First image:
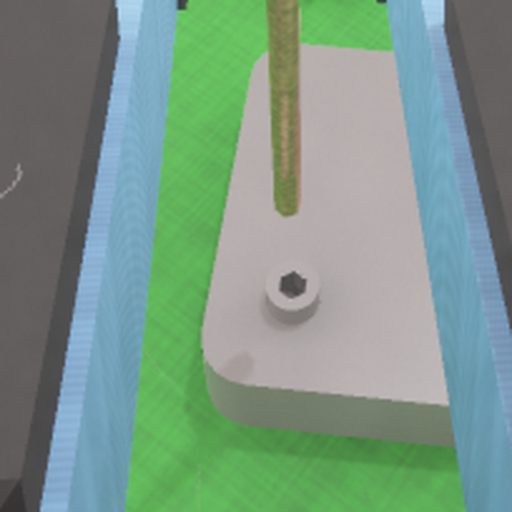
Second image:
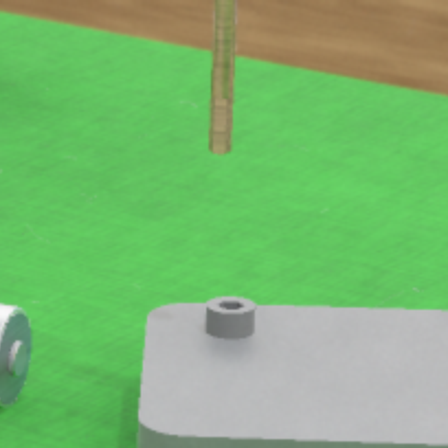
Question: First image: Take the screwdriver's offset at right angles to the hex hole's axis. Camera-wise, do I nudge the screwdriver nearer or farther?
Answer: farther
